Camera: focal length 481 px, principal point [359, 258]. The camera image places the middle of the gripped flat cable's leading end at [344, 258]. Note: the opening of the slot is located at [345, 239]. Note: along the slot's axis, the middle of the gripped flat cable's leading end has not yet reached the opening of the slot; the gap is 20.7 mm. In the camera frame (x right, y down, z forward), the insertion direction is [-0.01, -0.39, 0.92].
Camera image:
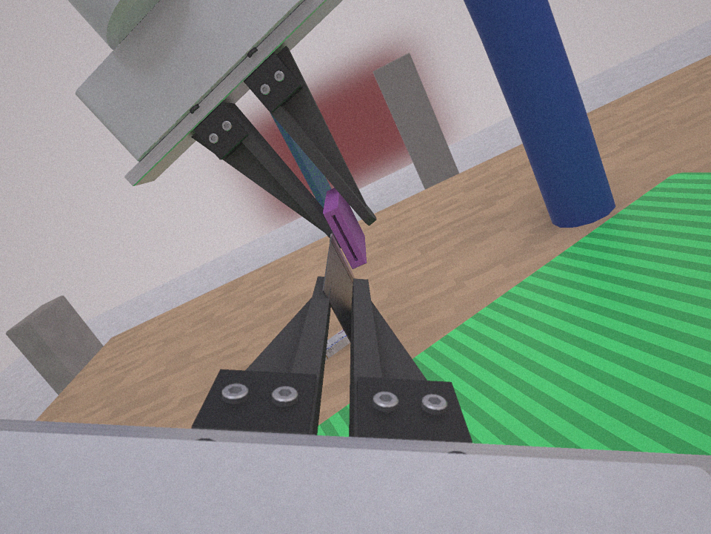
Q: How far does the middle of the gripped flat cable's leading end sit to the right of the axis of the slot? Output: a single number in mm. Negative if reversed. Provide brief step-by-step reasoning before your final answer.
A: Leading end at [344, 258], slot at [345, 239]
Gap along the axis ≈ 20.7 mm
Pushed straight in, it lands at [345, 239]
Its miss has a component of 0.3 px left
Scale that way ≈ 2.41 px/mm
Offset = 0.3 / 2.41 = 0.1 mm
Answer: -0.1

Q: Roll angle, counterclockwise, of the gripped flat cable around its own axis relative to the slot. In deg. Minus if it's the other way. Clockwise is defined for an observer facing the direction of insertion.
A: 0

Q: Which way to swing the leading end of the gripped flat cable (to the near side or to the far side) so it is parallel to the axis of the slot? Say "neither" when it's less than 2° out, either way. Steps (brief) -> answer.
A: If it were straight, the gripped flat cable would be seen about 23° from end-on
It's seen about 19° from end-on
Its tail end leans 23 - 19 = 4° to the near side, so its leading end points to the far side
Answer: near side

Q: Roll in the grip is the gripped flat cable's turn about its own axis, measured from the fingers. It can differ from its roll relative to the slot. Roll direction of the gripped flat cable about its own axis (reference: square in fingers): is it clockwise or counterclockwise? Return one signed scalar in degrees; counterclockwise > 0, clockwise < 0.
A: +29

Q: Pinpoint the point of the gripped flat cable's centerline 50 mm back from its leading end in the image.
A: [341, 317]

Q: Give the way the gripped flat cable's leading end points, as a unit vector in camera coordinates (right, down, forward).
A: [-0.01, -0.33, 0.95]

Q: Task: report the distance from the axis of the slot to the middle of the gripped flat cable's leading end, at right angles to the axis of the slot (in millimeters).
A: 0.1 mm
